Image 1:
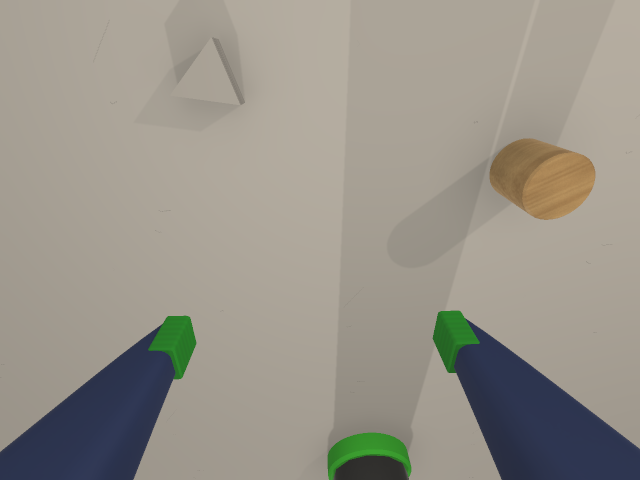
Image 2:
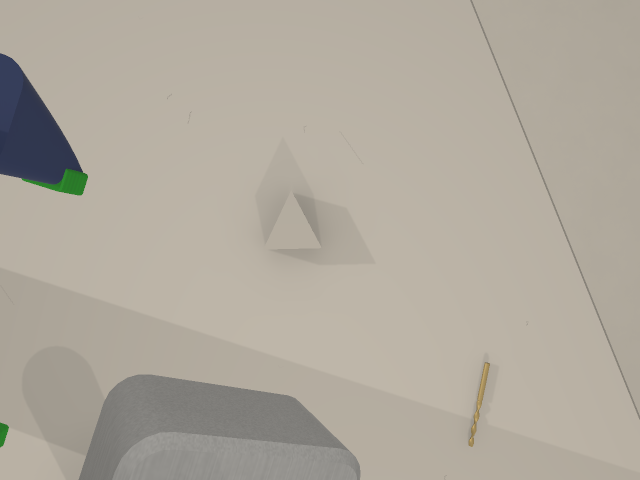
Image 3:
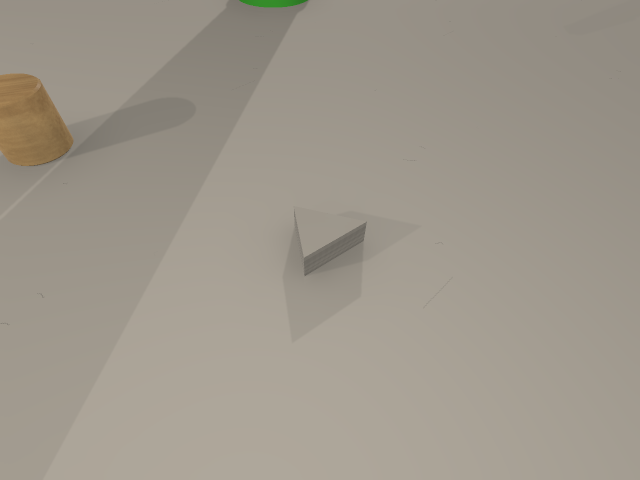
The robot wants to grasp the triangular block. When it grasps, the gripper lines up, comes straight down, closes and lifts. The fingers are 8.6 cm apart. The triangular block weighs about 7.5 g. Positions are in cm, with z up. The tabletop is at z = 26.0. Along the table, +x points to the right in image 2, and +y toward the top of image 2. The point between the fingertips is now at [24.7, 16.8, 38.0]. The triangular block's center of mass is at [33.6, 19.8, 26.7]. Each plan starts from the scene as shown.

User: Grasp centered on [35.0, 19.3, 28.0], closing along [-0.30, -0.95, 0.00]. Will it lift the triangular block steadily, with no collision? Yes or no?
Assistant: No

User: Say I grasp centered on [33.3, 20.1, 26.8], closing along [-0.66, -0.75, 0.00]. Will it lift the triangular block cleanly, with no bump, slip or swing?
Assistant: Yes.

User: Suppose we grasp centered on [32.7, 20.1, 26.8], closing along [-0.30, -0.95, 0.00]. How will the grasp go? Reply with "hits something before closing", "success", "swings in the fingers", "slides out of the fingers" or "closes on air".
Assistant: success

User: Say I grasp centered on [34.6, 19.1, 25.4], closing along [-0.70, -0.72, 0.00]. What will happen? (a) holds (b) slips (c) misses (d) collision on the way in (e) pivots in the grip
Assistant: d

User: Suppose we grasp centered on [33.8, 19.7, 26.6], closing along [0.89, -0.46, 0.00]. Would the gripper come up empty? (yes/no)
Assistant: no
